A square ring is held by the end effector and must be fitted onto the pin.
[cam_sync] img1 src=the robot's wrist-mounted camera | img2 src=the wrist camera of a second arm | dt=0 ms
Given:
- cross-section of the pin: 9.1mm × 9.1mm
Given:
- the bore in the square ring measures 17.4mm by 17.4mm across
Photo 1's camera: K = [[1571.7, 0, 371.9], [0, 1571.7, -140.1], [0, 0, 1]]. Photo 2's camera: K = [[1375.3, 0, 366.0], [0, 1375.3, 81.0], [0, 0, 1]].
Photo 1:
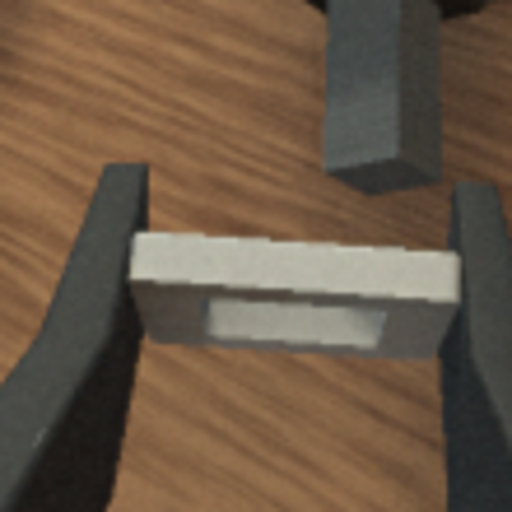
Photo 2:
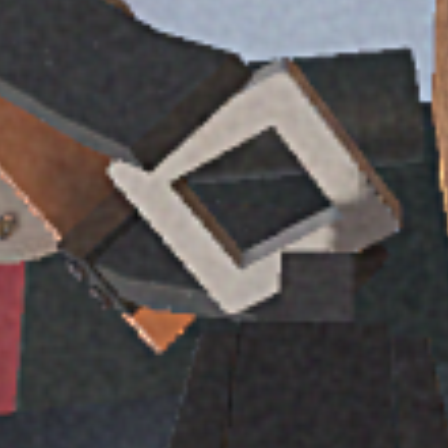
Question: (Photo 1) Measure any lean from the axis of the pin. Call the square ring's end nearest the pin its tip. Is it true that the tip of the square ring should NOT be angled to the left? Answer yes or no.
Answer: no
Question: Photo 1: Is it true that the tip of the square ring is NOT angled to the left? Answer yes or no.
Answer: yes
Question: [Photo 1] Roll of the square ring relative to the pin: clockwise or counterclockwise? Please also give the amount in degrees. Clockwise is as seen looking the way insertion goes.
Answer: 34.6° clockwise
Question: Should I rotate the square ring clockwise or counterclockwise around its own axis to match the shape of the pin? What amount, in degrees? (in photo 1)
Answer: 34.6° counterclockwise
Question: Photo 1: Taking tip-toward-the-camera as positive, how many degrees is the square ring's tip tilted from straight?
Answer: 3.2 degrees
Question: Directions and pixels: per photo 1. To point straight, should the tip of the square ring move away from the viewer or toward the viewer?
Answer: away
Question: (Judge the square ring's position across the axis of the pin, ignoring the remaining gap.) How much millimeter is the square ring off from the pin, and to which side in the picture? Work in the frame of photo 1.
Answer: 8.6 mm to the left
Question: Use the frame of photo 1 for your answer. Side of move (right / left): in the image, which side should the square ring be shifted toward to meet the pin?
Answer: Right
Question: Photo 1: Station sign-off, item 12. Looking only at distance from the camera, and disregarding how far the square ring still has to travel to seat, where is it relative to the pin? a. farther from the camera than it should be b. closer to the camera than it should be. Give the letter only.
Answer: b
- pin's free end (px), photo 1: [382, 177]
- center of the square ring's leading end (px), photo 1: [295, 279]
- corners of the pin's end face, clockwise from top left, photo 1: [323, 171], [398, 156], [441, 183], [368, 196]
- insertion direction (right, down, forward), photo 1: [0.01, -0.86, 0.52]
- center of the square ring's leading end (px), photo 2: [256, 200]
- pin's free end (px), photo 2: [315, 280]
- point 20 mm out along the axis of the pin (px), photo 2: [318, 203]
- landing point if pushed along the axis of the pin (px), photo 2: [250, 248]
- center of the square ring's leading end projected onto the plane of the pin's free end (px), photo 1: [300, 159]
